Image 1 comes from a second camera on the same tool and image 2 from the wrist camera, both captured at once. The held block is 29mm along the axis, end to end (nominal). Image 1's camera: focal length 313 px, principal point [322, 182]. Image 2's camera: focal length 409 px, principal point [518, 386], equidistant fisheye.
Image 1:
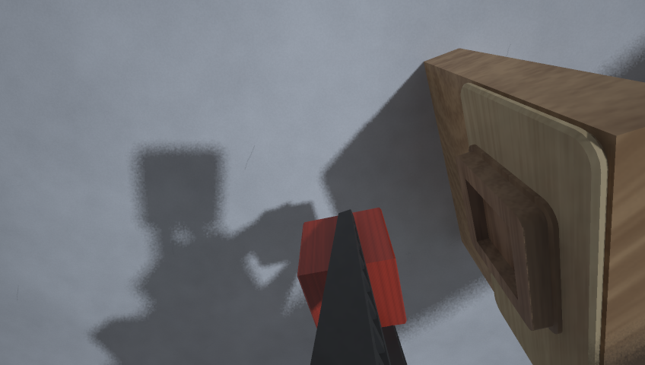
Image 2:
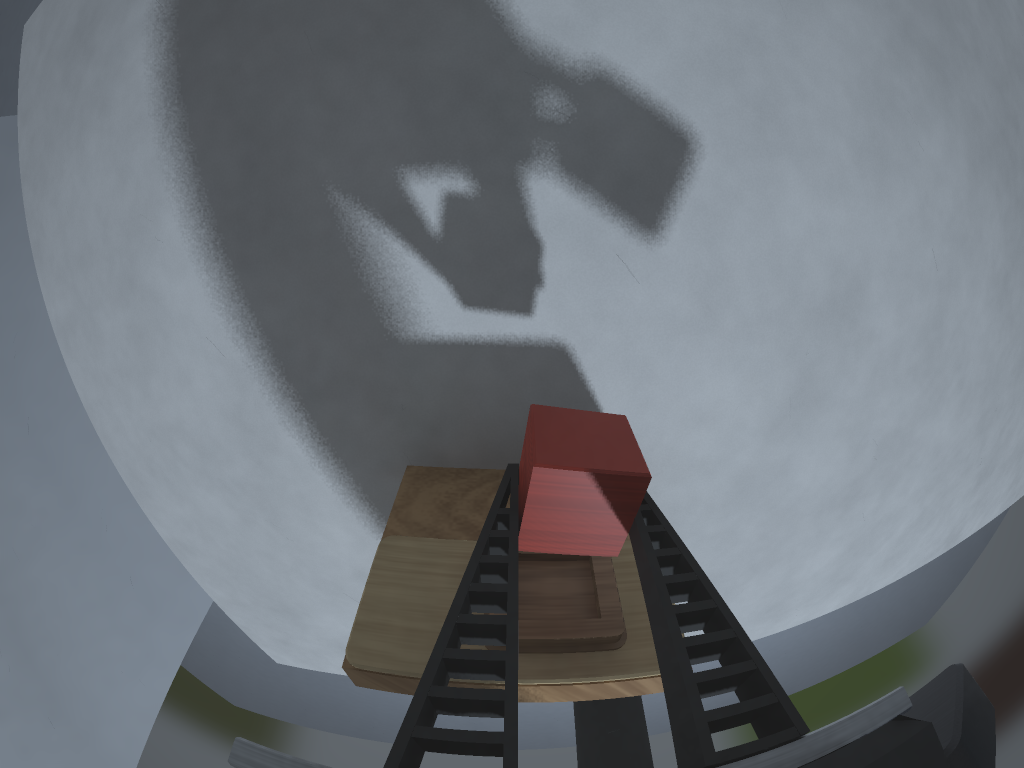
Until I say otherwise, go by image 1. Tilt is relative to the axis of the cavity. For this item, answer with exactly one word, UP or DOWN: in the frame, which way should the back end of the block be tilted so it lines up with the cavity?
DOWN
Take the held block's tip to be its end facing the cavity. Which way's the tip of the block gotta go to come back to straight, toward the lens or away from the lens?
Toward
